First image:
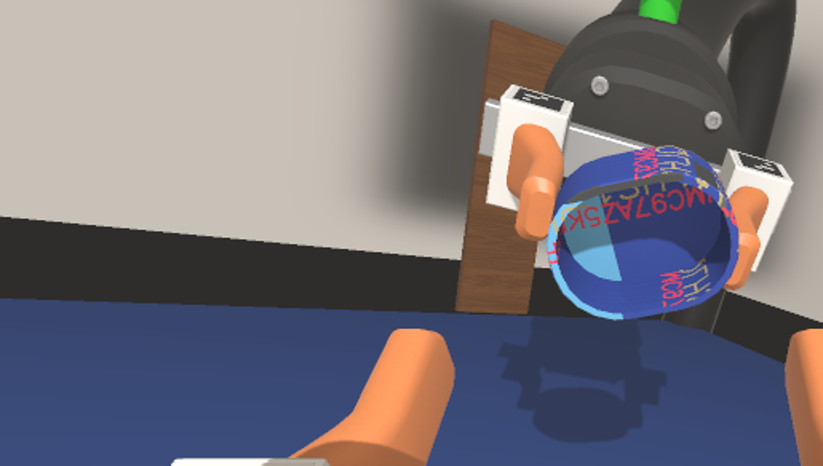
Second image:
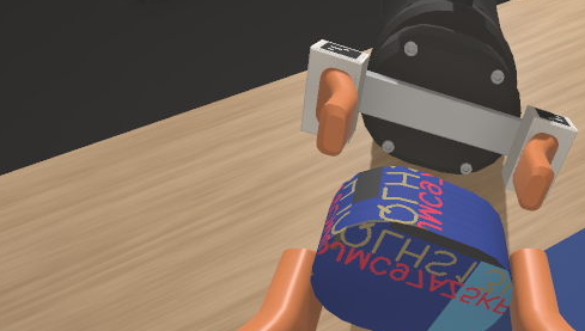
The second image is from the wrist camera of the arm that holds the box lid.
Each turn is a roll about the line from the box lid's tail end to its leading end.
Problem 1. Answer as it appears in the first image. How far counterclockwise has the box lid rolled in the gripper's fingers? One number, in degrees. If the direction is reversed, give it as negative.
27
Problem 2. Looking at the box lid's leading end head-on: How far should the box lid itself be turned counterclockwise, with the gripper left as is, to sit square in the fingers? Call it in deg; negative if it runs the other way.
-27
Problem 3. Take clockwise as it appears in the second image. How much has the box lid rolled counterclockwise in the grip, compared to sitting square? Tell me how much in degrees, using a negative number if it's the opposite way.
-27
